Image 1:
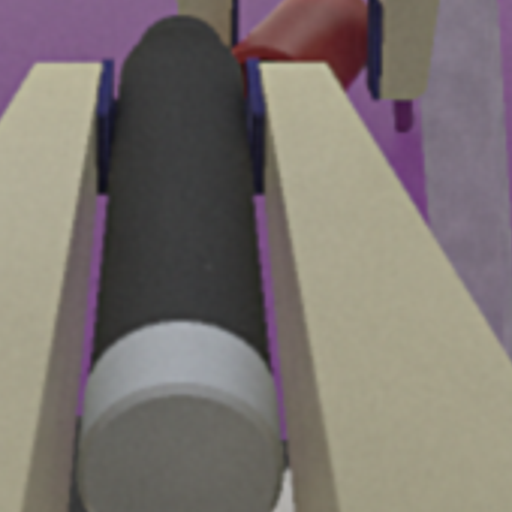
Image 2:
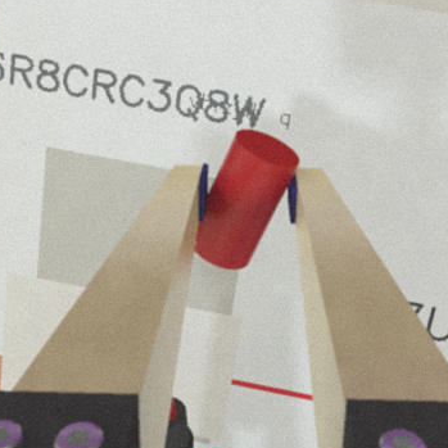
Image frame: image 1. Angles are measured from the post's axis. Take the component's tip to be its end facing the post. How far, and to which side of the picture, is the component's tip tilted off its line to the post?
21.8° to the left
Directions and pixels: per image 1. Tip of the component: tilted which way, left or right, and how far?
21.8° to the left
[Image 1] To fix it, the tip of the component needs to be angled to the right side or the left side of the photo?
It needs to be angled to the right side.
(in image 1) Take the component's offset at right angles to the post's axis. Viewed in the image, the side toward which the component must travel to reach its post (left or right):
Left
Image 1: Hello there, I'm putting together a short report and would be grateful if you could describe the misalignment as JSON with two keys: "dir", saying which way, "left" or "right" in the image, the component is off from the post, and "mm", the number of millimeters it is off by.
{"dir": "right", "mm": 10.7}
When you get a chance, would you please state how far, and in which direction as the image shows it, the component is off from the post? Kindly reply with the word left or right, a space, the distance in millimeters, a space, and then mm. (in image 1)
right 10.7 mm
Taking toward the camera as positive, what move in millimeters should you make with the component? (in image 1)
21.4 mm
